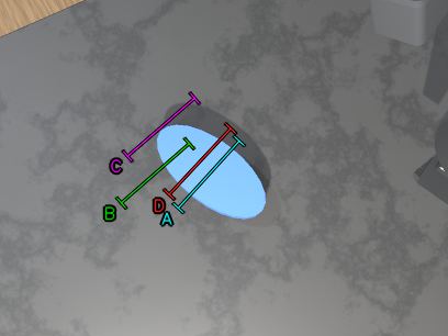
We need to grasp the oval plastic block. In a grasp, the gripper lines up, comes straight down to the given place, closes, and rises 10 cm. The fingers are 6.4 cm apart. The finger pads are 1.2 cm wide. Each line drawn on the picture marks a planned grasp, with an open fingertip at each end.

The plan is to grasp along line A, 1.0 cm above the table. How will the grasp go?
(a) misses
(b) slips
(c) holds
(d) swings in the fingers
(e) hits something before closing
c
